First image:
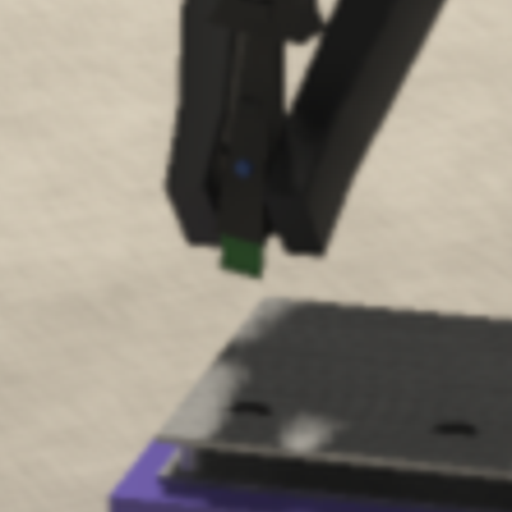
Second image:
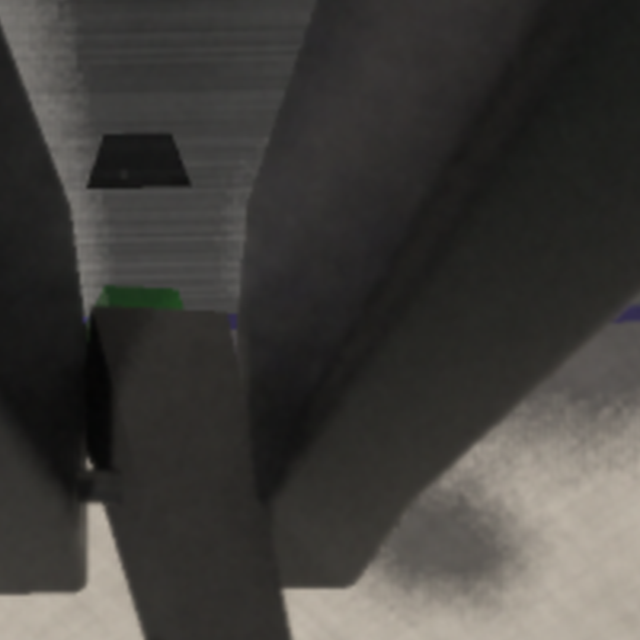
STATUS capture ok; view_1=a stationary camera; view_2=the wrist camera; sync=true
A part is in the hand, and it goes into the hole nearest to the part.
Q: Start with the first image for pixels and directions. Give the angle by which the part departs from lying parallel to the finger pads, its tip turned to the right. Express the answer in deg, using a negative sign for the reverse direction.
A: -7
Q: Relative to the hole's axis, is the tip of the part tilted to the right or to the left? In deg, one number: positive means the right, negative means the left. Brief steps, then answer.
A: Tip at [245, 271]
50 mm back along its center line: [266, 33]
If it were straight, that would be at [236, 28]
The difference has a component of 30.3 px to the right
At about 5.34 px/mm, that's 30.3 / 5.34 = 5.7 mm
Its tail end leans asin(5.7 / 50) = 7° that way, so its tip points to the left
So: -7
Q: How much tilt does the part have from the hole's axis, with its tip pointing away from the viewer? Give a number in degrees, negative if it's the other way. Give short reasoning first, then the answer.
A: If it were straight, the part would be seen about 67° from end-on
It's seen about 65° from end-on
Its tail end leans 67 - 65 = 2° toward the viewer, so its tip points away from the viewer
So: 2
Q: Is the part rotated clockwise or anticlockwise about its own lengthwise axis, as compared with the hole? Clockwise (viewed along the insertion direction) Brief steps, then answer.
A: Across its tip, its midline runs from [225, 265] to [265, 276]
Matched to the hole, that would run from [224, 266] to [267, 275]
So it's rolled about 8° clockwise
So: clockwise
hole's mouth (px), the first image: [251, 408]
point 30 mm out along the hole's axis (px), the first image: [245, 269]
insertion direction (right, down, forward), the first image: [0.00, 0.92, 0.40]
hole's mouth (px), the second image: [138, 161]
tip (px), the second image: [137, 312]
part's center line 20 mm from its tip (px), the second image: [172, 452]
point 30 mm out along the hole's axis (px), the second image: [137, 315]
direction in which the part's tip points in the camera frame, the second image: [-0.13, -0.64, 0.76]
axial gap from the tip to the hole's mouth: 29.6 mm
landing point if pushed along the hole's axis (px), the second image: [138, 161]
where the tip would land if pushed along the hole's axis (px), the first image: [251, 408]
